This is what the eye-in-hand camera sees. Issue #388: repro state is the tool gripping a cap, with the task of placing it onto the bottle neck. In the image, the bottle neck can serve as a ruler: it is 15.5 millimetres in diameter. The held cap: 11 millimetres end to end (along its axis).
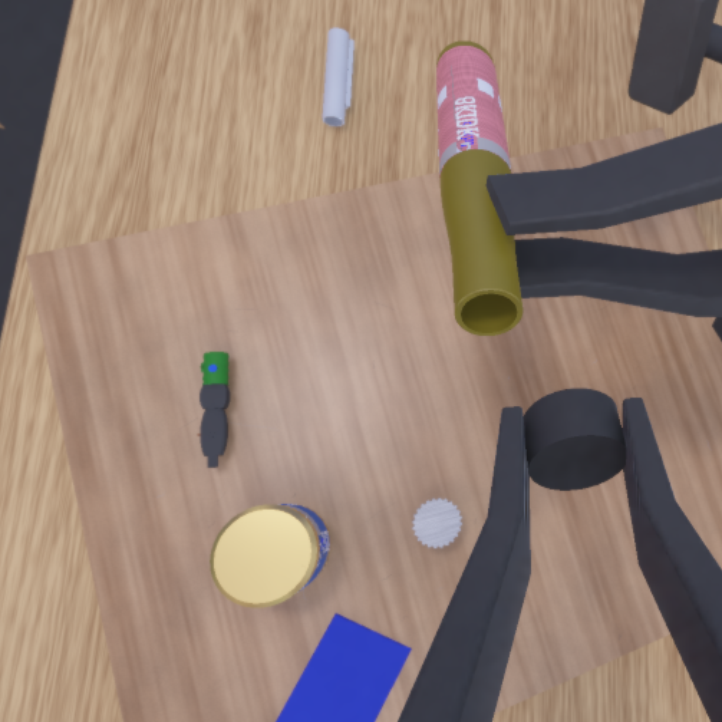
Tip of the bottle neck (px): [489, 314]
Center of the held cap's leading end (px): [570, 417]
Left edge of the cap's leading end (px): [522, 424]
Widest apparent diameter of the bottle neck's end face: 69 px
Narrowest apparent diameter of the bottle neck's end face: 47 px
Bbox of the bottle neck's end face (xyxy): [454, 289, 523, 337]
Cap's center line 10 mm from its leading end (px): [577, 458]
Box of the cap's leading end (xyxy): [522, 387, 616, 444]
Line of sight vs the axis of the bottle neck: 46 degrees
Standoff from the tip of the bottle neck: 28.3 mm
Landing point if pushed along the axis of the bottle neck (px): [552, 318]

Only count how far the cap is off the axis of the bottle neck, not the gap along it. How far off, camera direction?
4.3 mm too far from the camera.

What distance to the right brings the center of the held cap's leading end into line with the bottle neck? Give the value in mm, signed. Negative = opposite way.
-14.1

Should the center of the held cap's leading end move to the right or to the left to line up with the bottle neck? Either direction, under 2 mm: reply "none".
Left
